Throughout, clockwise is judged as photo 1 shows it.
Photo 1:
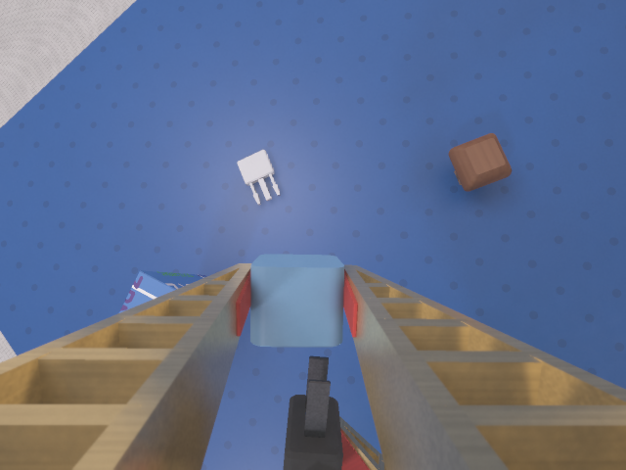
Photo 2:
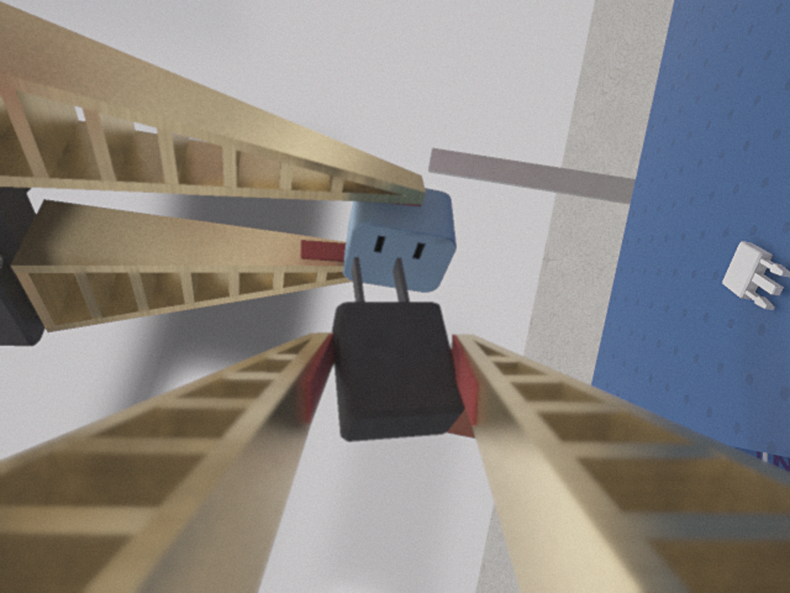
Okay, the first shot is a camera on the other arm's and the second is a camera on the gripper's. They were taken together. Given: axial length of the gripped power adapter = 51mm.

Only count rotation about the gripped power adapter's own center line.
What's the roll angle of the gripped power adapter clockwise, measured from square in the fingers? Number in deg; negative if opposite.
-11
